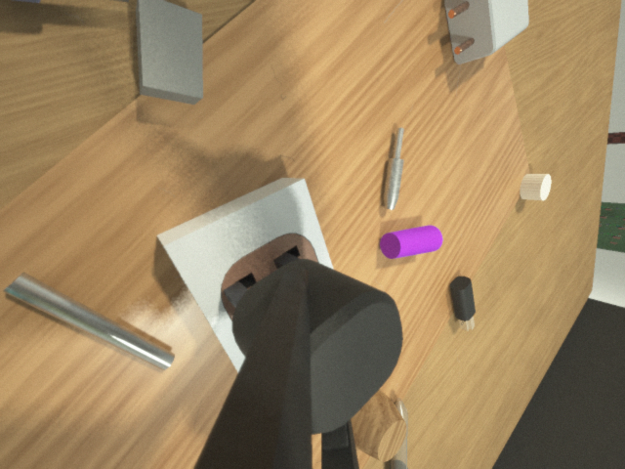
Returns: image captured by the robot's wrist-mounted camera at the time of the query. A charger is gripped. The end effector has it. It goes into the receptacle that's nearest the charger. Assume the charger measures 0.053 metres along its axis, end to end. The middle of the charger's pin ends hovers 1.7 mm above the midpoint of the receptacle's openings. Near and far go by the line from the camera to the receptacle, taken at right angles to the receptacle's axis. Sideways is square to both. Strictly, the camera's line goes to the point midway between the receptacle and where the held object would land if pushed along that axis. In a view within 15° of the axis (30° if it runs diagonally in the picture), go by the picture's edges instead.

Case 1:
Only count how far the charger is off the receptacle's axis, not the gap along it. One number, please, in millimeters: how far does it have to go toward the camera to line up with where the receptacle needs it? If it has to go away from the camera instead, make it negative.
-4 mm

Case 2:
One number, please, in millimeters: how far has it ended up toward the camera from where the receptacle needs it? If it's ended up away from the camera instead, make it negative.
+4 mm
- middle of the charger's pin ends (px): [266, 293]
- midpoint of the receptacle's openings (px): [277, 286]
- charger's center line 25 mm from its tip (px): [298, 319]
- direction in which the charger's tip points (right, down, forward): [-0.57, -0.18, 0.80]
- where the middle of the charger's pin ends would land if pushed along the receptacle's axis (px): [264, 291]
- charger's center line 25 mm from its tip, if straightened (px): [298, 319]
